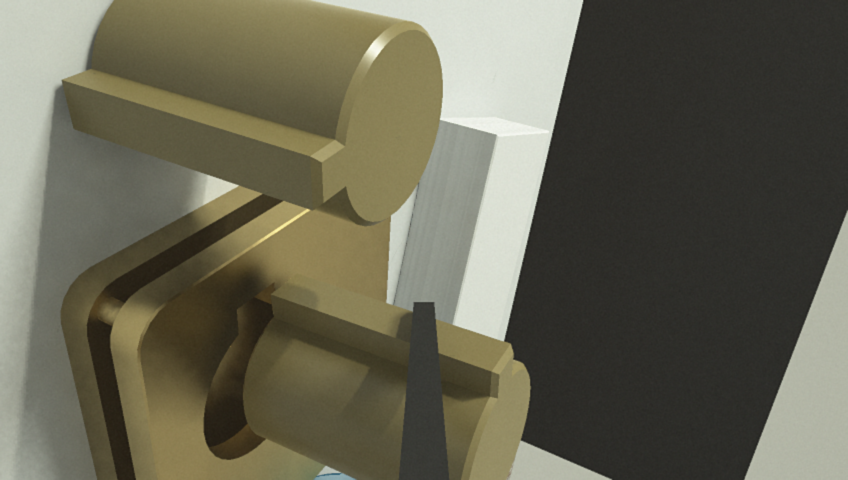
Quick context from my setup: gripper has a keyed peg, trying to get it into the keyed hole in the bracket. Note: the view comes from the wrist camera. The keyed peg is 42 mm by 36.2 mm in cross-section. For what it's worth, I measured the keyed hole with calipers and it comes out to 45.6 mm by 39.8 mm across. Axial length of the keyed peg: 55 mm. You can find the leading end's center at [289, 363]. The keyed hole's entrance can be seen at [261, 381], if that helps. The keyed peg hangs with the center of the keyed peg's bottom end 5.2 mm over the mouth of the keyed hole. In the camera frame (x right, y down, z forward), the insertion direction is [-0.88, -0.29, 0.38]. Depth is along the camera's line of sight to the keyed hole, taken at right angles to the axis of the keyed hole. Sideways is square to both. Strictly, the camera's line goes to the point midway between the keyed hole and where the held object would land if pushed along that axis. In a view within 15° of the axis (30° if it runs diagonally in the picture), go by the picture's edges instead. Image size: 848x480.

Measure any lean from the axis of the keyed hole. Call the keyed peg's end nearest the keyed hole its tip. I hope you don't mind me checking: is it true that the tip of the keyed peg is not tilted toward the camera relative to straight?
Yes

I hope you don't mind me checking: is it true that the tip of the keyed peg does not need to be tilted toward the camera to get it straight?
No

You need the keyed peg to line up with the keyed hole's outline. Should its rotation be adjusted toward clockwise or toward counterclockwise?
It should be adjusted toward clockwise.

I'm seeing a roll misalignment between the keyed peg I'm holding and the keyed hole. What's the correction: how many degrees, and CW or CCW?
2.3° CW

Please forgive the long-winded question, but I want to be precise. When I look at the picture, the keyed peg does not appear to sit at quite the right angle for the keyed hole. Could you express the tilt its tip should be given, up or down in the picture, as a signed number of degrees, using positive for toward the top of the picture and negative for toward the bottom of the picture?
+2.0°

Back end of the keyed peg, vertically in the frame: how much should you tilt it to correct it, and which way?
2.0°, down

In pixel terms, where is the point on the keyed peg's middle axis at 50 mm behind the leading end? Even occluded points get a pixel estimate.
[477, 437]

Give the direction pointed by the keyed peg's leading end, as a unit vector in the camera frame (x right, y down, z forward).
[-0.88, -0.25, 0.41]

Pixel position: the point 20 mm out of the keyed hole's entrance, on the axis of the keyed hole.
[329, 413]

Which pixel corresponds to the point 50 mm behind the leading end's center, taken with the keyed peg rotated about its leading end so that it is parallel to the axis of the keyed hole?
[476, 446]

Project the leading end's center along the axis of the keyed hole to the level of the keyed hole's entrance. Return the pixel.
[272, 355]
